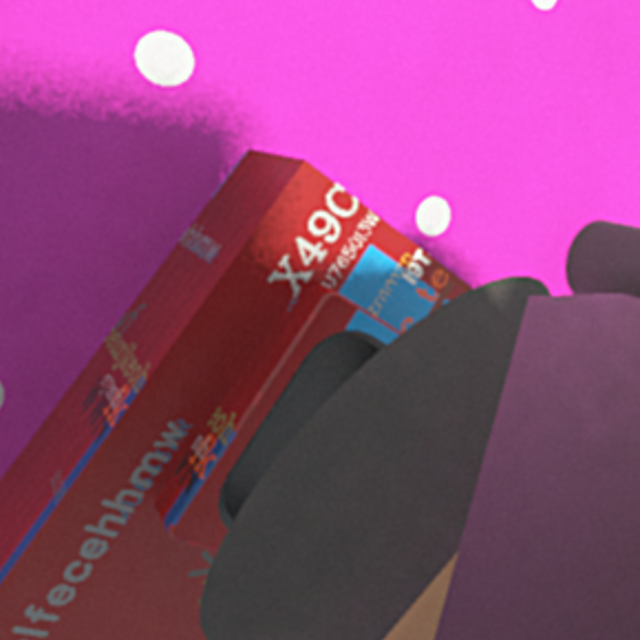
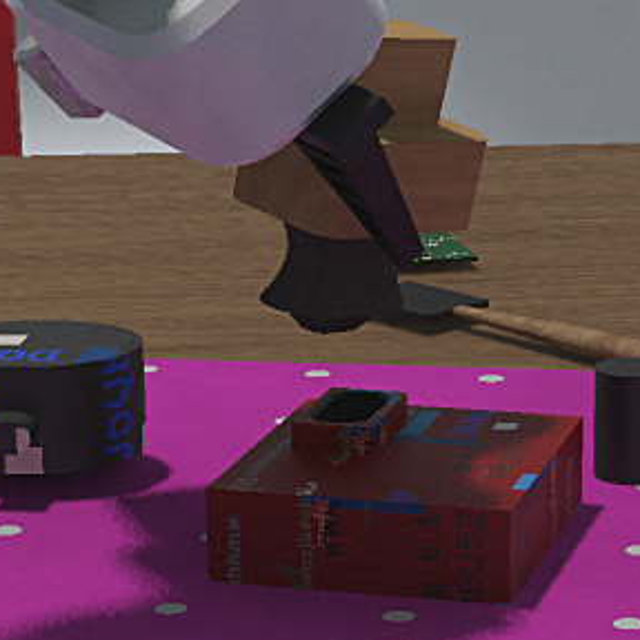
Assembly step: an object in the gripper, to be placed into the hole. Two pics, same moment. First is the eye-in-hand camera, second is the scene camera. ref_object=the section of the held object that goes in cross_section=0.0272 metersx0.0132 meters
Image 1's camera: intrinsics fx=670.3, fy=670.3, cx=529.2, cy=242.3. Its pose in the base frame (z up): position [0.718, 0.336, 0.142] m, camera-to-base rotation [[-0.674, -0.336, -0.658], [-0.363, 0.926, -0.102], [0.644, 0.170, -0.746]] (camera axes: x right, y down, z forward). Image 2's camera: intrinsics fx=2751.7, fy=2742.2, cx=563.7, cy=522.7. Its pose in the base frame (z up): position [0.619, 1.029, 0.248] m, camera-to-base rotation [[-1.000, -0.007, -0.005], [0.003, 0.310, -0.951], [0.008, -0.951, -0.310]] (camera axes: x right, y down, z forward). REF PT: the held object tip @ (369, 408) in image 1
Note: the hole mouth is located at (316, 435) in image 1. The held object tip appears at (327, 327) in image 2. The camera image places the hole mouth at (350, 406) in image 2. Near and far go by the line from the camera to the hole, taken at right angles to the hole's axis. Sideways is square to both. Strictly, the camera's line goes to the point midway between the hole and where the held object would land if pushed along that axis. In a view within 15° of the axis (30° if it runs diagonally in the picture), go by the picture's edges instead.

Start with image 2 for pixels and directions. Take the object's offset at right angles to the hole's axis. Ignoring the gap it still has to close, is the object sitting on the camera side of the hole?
No
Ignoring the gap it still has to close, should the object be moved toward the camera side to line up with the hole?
Yes
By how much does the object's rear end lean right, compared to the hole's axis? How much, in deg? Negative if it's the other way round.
12
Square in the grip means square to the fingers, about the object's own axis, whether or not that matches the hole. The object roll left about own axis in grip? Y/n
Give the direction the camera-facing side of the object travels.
No
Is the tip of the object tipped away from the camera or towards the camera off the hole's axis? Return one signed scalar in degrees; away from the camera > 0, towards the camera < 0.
3
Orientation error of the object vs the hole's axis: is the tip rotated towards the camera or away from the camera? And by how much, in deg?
3° away
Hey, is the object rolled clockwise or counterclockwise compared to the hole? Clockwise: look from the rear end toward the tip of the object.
Clockwise
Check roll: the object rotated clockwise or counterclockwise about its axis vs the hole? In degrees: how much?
26° clockwise
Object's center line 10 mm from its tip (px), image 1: (431, 448)
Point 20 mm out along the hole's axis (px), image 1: (388, 504)
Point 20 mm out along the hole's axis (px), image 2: (348, 329)
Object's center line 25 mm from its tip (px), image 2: (347, 233)
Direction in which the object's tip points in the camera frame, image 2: [-0.23, 0.92, 0.33]
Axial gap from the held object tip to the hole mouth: 18.2 mm
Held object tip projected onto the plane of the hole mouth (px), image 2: (329, 396)
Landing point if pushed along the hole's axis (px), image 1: (304, 358)
